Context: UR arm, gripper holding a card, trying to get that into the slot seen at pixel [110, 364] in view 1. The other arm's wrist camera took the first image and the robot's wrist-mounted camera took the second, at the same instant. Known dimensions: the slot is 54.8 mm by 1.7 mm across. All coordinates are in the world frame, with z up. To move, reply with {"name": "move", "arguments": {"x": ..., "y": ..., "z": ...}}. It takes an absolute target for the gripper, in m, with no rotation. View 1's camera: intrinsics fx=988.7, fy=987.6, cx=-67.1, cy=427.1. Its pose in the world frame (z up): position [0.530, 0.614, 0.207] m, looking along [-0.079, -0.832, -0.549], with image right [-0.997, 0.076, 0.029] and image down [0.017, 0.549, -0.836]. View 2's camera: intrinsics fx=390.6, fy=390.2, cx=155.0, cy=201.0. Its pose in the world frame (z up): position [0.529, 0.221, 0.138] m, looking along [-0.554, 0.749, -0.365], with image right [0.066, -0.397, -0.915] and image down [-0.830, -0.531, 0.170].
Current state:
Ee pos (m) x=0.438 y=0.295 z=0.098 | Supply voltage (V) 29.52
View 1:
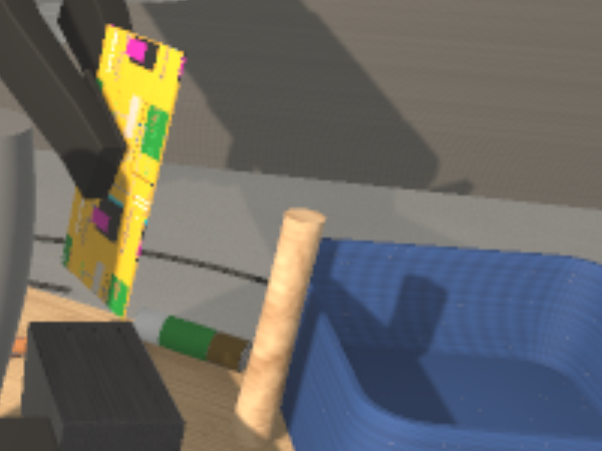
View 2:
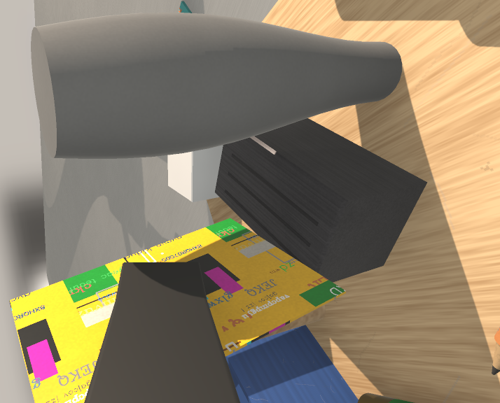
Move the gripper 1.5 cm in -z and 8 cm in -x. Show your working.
Now at x=0.438 y=0.295 z=0.098
Move by x=-0.080 y=0.000 z=-0.015
x: 0.438 - 0.080 = 0.358
y: 0.295 + 0.000 = 0.295
z: 0.098 - 0.015 = 0.083
Answer: {"name": "move", "arguments": {"x": 0.358, "y": 0.295, "z": 0.083}}
